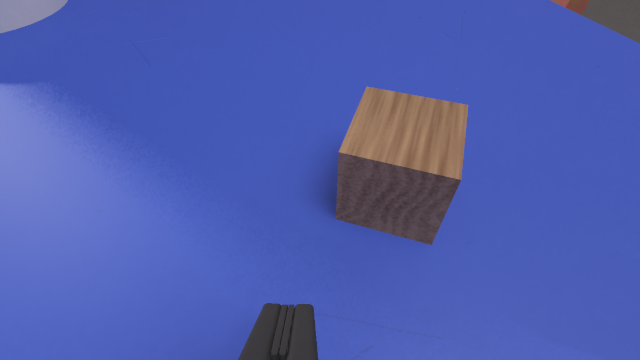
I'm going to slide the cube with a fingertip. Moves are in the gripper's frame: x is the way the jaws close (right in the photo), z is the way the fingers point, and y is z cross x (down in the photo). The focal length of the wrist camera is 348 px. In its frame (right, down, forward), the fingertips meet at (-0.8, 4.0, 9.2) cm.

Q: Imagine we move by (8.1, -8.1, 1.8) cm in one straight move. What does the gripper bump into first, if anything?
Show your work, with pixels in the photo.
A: Path of the gripper's tip: (288, 332) to (607, 19)
Height above the table: 1.3 cm to 6.8 cm
Nothing is in the way.
Answer: Nothing
